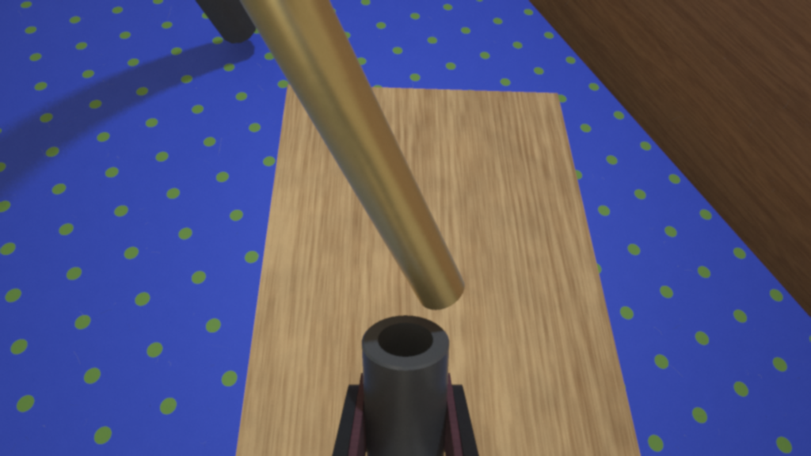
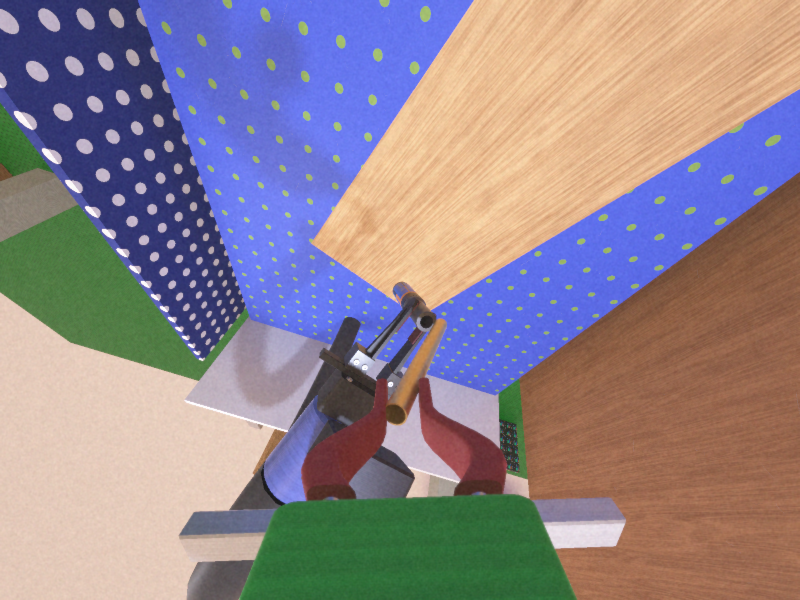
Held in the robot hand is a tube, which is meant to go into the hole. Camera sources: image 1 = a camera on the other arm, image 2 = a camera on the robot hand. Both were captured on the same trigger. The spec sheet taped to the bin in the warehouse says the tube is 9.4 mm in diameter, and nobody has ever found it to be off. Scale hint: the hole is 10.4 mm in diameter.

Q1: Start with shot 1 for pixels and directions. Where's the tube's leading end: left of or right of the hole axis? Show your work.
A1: Tip at (441, 290), hole at (405, 338)
Gap along the axis ≈ 7.1 mm
Pushed straight in, it lands at (440, 320)
Its miss has a component of 34.2 px right
Scale that way ≈ 5.19 px/mm
Offset = 34.2 / 5.19 = 6.6 mm
Final answer: Right
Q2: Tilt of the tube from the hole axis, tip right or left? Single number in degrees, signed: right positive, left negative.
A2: 22
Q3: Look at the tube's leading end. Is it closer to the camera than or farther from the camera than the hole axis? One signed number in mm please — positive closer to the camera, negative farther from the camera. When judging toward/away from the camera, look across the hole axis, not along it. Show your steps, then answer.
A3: Shot 1: tip at (441, 290), hole at (405, 338)
Shot 2: tip at (440, 324), hole at (426, 321)
Let g be the gap along the axis, d the offset away from shot 1's camera, and s the offset to the right in shot 1
s ≈ 6.6 mm
In shot 1 it looks 9.1 mm out along the axis: 0.8 g + 0.6 d - 0.03 s = 9.1
In shot 2 it looks 7.1 mm across the axis (right is positive): 0.99 d + 0.17 s = 7.1
Solving: g = 7.1 mm, d = 6.0 mm
Final answer: -6.0
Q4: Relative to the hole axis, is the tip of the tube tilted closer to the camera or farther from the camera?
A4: Farther
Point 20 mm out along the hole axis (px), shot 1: (405, 241)
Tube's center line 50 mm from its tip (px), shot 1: (309, 44)
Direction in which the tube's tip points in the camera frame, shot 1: [0.38, 0.70, 0.60]
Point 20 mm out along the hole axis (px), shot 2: (434, 331)
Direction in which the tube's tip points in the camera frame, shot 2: [0.28, -0.21, 0.94]
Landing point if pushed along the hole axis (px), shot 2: (437, 321)
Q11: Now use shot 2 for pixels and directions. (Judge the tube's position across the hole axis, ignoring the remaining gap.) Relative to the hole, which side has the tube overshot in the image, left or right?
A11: Right
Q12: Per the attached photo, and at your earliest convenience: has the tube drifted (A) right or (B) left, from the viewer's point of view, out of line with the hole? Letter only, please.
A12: A
